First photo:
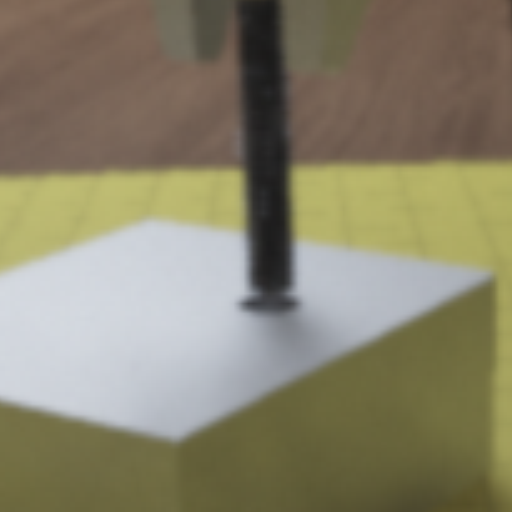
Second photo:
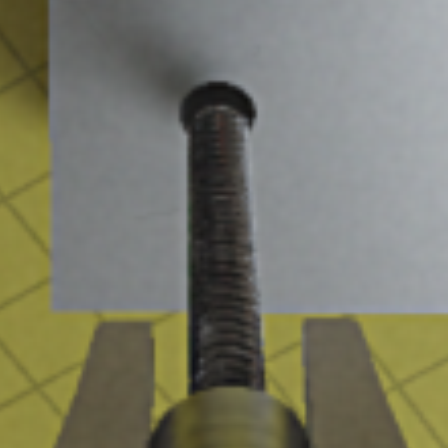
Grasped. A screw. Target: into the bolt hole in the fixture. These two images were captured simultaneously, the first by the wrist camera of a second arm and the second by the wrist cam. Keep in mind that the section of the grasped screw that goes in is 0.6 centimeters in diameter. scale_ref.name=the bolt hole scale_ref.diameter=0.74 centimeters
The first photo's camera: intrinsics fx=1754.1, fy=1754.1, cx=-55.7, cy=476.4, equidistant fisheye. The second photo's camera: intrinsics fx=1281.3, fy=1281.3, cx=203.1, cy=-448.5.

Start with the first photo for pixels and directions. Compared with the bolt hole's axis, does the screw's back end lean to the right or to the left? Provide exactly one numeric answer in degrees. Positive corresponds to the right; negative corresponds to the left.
0
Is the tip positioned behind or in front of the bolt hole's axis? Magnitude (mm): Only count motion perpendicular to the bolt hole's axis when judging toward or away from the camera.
0.4 mm behind
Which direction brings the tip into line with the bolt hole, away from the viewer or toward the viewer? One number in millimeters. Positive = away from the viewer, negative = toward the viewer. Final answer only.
-0.4
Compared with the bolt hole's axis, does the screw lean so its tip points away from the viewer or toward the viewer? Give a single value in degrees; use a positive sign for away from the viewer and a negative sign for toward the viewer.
0
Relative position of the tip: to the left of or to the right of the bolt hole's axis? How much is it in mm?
0.3 mm right
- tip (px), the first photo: [271, 288]
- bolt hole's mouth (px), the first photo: [269, 303]
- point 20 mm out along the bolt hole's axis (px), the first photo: [261, 125]
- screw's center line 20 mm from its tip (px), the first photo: [264, 109]
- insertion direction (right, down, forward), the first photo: [0.09, 0.92, 0.37]
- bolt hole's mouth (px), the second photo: [217, 114]
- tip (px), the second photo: [218, 130]
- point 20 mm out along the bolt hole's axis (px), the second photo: [224, 279]
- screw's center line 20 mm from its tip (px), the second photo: [224, 301]
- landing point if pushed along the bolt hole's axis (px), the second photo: [217, 118]
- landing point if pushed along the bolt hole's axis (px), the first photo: [271, 302]
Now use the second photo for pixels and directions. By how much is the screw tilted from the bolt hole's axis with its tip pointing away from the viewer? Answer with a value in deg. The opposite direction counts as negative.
0
